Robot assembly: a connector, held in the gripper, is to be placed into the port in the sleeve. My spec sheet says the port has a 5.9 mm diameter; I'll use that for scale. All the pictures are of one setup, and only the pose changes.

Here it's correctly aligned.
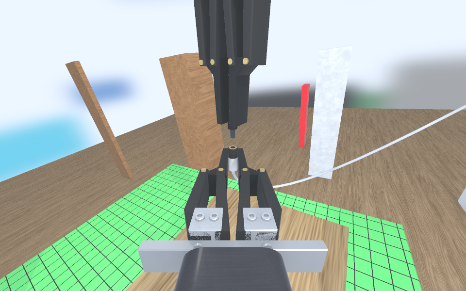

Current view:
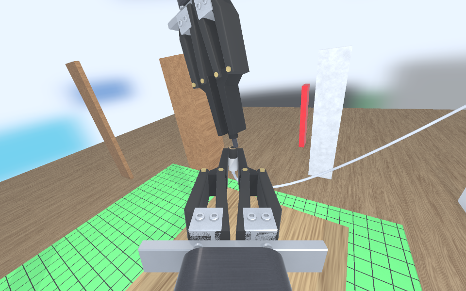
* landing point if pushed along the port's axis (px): (236, 148)
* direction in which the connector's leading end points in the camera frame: [0.23, 0.95, 0.21]
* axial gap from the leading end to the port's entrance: 1 mm

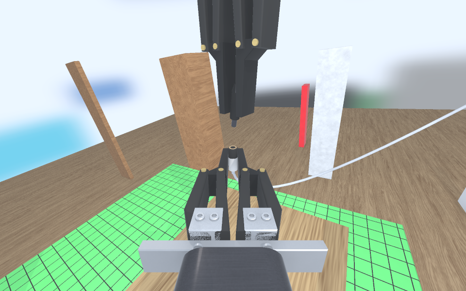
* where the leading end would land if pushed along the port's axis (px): (233, 146)
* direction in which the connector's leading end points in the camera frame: [-0.08, 0.75, 0.66]
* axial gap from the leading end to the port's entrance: 24 mm

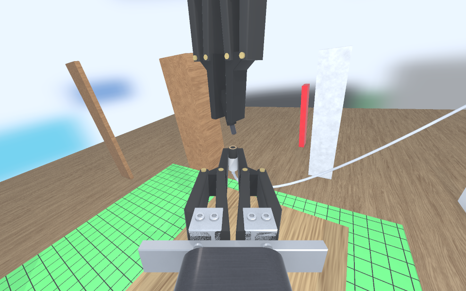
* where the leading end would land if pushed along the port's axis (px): (234, 147)
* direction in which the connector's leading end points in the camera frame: [0.24, 0.94, 0.24]
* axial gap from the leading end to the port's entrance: 17 mm

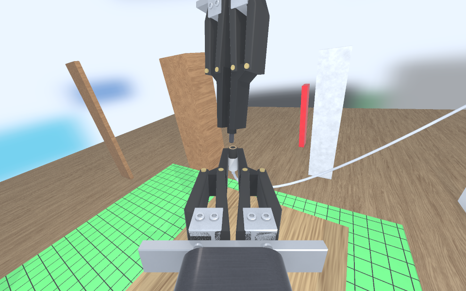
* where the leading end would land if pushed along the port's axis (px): (231, 146)
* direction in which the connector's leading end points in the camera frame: [-0.04, 0.97, 0.24]
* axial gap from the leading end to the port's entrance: 5 mm

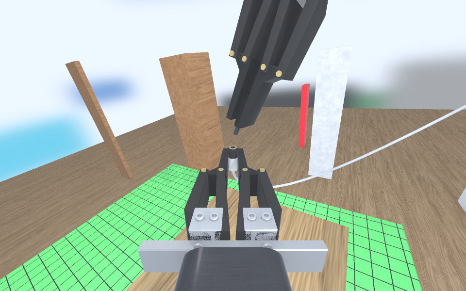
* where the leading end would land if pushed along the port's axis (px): (235, 145)
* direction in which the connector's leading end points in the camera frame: [-0.31, 0.81, 0.50]
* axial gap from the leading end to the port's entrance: 14 mm

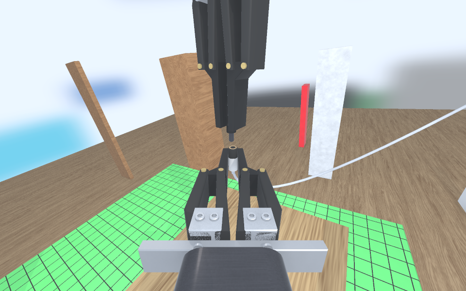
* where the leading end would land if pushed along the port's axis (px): (231, 148)
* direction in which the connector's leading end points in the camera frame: [0.01, 0.90, 0.43]
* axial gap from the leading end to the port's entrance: 9 mm

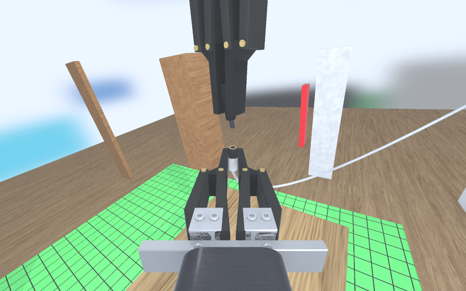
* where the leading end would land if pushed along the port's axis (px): (232, 147)
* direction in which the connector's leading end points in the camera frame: [0.16, 0.83, 0.54]
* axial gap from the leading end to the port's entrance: 24 mm
